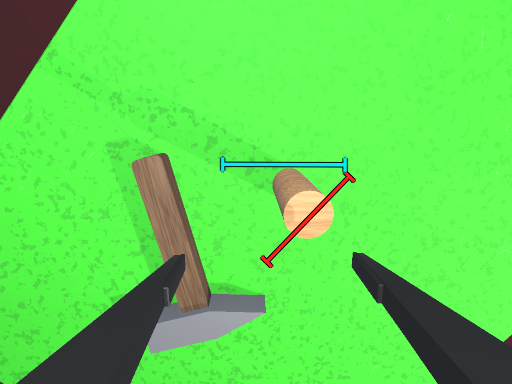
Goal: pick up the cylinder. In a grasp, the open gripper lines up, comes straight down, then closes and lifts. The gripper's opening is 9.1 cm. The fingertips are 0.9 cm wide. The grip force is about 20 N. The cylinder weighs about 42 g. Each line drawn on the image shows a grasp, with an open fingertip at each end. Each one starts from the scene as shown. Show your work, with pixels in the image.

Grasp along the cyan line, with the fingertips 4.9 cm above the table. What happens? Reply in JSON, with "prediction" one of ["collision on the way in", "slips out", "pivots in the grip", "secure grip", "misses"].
Open fingertips: (222, 164) and (345, 164)
Way in: clear.
Between the pads: nothing. They close 0.5 cm to the side of it.
Answer: {"prediction": "misses"}

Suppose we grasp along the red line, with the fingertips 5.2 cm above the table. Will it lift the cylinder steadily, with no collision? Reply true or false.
Open fingertips: (266, 261) and (349, 176)
Way in: clear.
The fingers overlap it by 4.3 cm from their tips.
They only catch its edge, so the first finger pushes it aside.
Answer: false
